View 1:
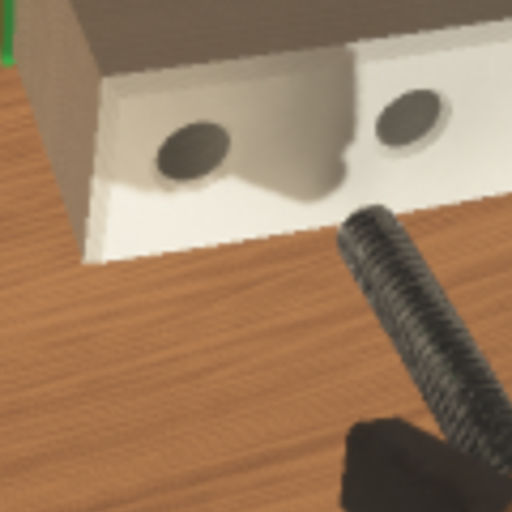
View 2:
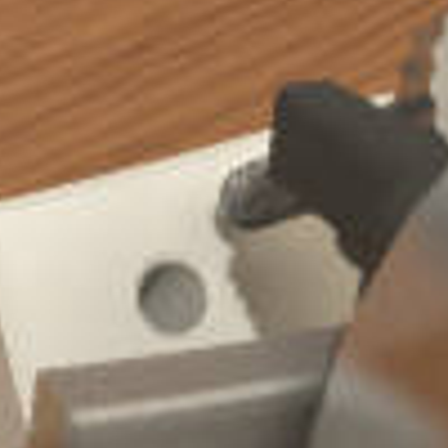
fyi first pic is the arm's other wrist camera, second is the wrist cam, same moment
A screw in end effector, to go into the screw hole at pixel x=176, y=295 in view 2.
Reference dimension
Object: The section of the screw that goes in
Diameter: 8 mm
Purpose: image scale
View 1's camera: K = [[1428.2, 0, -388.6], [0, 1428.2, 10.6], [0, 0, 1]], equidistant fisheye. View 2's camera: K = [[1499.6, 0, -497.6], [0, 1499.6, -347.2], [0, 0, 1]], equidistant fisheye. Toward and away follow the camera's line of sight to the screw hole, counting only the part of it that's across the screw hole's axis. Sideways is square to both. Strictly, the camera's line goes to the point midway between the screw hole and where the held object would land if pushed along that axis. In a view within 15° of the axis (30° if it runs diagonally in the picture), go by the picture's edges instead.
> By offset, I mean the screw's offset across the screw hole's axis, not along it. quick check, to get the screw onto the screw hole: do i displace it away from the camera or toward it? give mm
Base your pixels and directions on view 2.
toward the camera, 9.7 mm
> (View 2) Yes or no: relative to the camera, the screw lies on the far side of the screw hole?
Yes
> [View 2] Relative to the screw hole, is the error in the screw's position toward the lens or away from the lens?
Away from the lens
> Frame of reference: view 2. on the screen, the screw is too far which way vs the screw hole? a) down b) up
b
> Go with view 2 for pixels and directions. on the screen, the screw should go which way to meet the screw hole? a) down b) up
a
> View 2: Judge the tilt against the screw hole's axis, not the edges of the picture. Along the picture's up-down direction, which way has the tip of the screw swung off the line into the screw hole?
Upward
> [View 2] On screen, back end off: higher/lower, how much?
Lower, 7°
